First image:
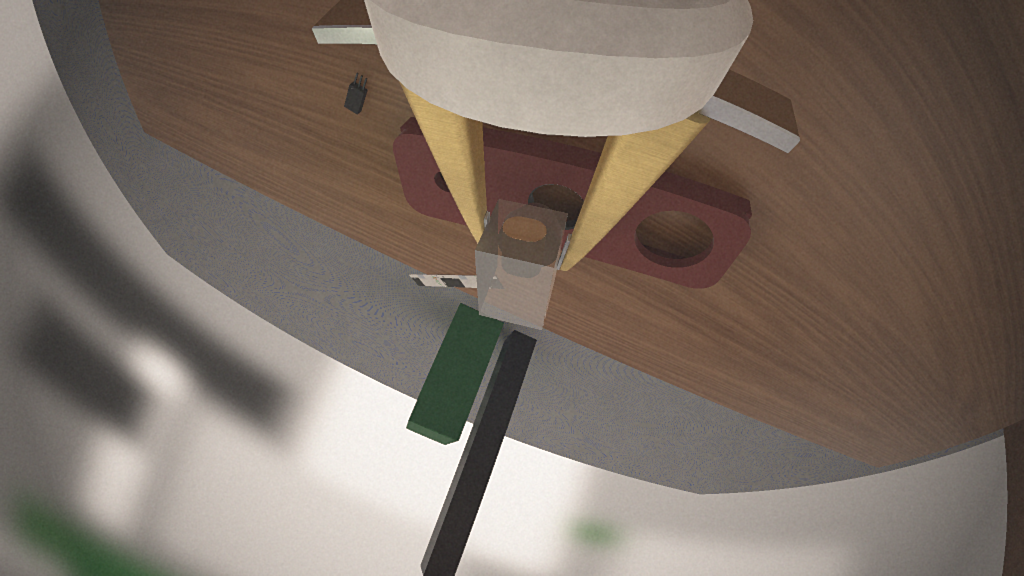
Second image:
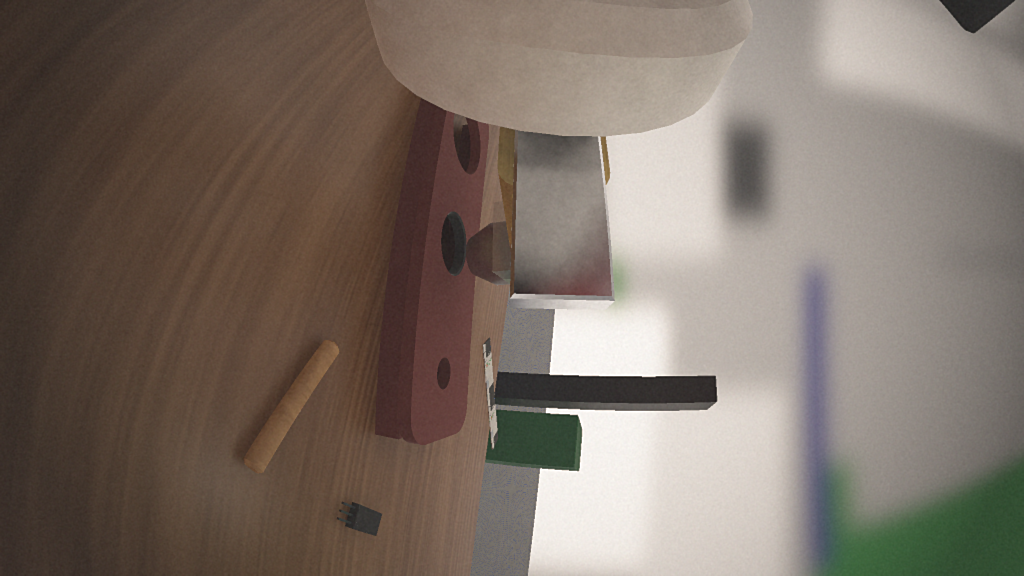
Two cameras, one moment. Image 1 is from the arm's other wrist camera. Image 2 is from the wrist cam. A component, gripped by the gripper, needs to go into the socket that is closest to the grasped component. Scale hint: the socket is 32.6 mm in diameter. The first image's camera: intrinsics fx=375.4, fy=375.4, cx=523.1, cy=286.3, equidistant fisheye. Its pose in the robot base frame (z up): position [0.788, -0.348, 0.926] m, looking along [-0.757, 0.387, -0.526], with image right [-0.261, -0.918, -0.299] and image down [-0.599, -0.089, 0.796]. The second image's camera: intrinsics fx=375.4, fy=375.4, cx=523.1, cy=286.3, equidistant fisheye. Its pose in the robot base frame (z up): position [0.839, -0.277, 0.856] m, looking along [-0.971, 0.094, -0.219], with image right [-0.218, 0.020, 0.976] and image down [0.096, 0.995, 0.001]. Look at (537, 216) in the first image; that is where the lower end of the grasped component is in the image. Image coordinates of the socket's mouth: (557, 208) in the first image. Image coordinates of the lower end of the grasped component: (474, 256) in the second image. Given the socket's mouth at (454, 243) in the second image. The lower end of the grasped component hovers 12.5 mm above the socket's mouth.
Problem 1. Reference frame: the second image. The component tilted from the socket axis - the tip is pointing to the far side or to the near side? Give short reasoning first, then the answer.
If it were straight, the component would be seen about 70° from end-on
It's seen about 67° from end-on
Its rear end leans 70 - 67 = 3° to the near side, so its tip points to the far side
So: far side
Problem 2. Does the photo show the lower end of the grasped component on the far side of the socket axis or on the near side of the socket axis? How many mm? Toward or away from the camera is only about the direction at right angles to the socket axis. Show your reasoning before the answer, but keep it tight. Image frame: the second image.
The second image: tip at (474, 256), socket at (454, 243)
The first image: tip at (537, 216), socket at (557, 208)
Let g be the gap along the axis, d the offset away from the second image's camera, and s the offset downward in the second image
s ≈ 7.0 mm
In the second image it looks 9.6 mm out along the axis: 0.92 g + 0.39 d - 0.01 s = 9.6
In the first image it looks -8.4 mm across the axis (right is positive): 0.45 d - 0.89 s = -8.4
Solving: g = 12.6 mm, d = -4.8 mm
So: 4.8 mm to the near side
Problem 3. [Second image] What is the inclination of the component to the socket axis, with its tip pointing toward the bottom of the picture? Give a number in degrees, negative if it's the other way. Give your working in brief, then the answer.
Tip at (474, 256)
10 mm back along its center line: (492, 254)
If it were straight, that would be at (492, 255)
The difference has a component of 1.6 px toward the top of the picture
At about 1.99 px/mm, that's 1.6 / 1.99 = 0.8 mm
Its rear end leans asin(0.8 / 10) = 5° that way, so its tip points toward the bottom of the picture
So: 5
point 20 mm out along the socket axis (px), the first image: (548, 233)
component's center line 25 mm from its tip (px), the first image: (526, 249)
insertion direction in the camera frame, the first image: [0.30, -0.80, 0.53]
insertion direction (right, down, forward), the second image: [-0.98, 0.00, 0.22]
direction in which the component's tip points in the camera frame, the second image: [-0.96, 0.07, 0.28]
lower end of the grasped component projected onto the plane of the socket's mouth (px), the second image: (451, 256)
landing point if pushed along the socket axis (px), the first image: (543, 201)
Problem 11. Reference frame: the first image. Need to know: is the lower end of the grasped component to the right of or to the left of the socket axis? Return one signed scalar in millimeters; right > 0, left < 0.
-8.4
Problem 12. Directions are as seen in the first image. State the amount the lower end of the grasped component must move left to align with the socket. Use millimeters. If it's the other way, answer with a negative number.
-8.4
